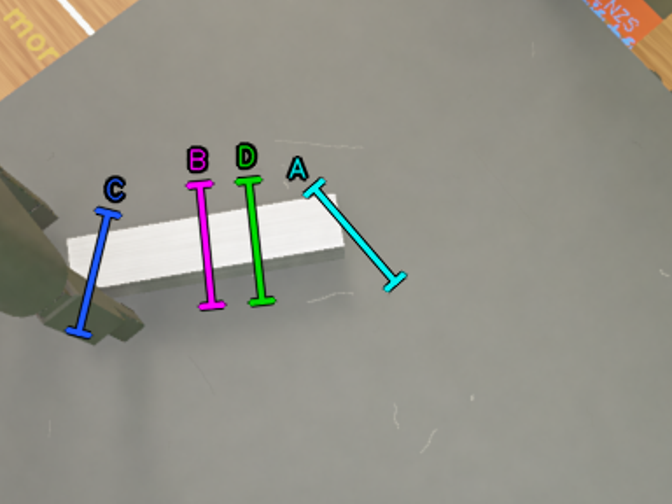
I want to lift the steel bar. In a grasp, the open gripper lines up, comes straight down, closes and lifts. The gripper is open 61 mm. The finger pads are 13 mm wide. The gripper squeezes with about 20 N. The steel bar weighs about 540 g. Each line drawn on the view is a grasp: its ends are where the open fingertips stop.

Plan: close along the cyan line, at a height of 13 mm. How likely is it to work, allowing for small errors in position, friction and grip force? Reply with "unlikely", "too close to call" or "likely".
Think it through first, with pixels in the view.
Open fingertips: (314, 188) and (395, 281)
Way in: clear.
The fingers overlap it by 8 mm from their tips.
They only catch its edge, so the first finger pushes it aside.
Answer: unlikely
